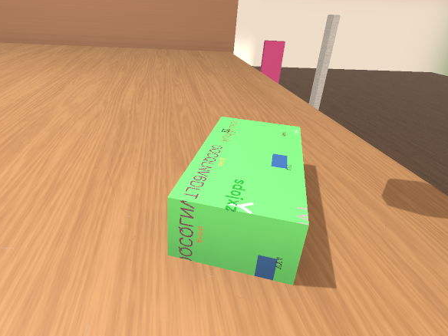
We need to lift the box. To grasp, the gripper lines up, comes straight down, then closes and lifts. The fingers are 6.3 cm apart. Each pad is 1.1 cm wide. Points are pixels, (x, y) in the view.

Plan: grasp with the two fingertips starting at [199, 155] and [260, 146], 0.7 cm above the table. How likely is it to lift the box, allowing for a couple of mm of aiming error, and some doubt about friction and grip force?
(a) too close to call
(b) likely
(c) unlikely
c
